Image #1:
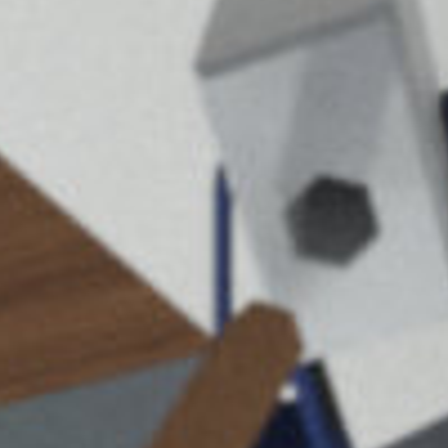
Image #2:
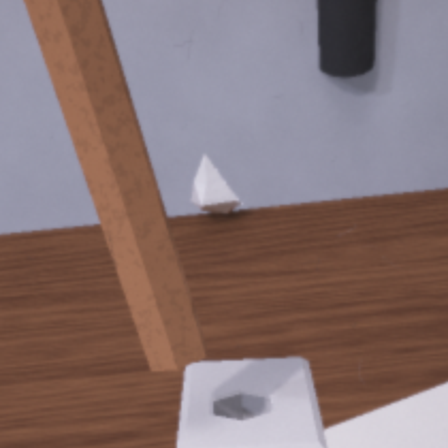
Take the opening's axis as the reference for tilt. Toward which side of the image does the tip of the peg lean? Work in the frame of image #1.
Right

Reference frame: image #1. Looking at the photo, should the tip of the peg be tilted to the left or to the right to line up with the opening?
To the left.

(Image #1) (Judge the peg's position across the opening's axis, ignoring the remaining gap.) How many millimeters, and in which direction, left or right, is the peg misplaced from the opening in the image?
4.5 mm, left

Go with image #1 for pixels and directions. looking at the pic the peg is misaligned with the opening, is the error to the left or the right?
to the left

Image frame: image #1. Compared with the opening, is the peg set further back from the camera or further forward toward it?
Further back

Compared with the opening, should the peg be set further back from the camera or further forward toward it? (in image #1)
Further forward

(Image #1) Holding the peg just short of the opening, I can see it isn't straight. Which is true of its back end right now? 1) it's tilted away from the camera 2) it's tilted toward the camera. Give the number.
1

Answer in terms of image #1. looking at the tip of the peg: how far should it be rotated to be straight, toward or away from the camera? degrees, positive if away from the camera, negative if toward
+4°
